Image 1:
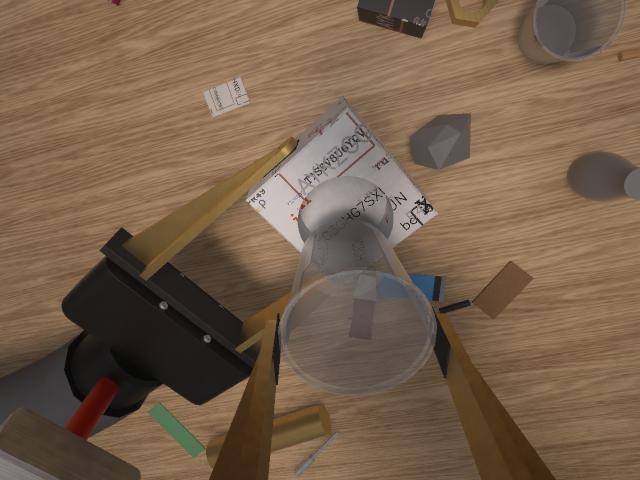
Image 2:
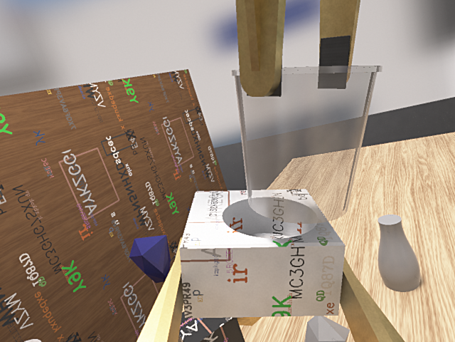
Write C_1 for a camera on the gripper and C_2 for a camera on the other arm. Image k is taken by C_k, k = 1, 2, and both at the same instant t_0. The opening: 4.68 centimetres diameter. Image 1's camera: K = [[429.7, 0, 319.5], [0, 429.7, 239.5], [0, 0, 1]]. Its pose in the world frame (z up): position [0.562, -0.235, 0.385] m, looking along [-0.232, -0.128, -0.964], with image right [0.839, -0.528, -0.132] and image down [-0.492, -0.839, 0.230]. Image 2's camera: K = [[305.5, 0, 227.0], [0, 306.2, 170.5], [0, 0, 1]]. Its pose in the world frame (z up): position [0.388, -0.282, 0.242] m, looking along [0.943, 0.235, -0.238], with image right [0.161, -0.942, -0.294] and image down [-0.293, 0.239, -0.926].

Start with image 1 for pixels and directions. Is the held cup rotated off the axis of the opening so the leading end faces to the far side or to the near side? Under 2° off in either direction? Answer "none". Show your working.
If it were straight, the held cup would be seen about 30° from end-on
It's seen about 30° from end-on
Its back end leans 30 - 30 = 0°
Answer: none

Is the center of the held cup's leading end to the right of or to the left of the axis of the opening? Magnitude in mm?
2.7 mm left

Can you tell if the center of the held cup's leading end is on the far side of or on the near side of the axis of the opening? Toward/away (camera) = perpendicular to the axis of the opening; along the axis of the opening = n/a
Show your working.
Image 1: leading end at [345, 260], opening at [345, 222]
Image 2: leading end at [296, 201], opening at [268, 214]
Let g be the gap along the axis, d the offset away from image 1's camera, and s the offset to the right in image 1
s ≈ -2.7 mm
In image 1 it looks 18.0 mm out along the axis: 0.42 g + 0.91 d + 0.01 s = 18.0
In image 2 it looks 6.3 mm out along the axis: 0.91 g - 0.18 d + 0.39 s = 6.3
Solving: g = 11.0 mm, d = 14.7 mm
Answer: far side

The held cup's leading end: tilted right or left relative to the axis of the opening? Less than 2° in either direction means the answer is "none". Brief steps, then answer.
Leading end at [345, 260]
50 mm back along its center line: [355, 326]
If it were straight, that would be at [355, 326]
The difference has a component of 0.0 px right
At about 2.67 px/mm, that's 0.0 / 2.67 = 0.0 mm
Its back end leans asin(0.0 / 50) = 0° that way
Answer: none
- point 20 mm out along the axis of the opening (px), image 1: [348, 240]
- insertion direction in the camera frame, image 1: [-0.02, -0.45, 0.89]
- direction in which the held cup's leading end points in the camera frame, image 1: [-0.02, -0.45, 0.89]
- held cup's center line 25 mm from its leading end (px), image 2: [299, 147]
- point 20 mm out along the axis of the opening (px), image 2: [269, 176]
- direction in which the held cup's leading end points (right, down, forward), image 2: [0.02, 0.96, 0.29]
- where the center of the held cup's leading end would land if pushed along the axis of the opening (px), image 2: [295, 223]
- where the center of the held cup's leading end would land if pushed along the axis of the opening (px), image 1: [344, 249]
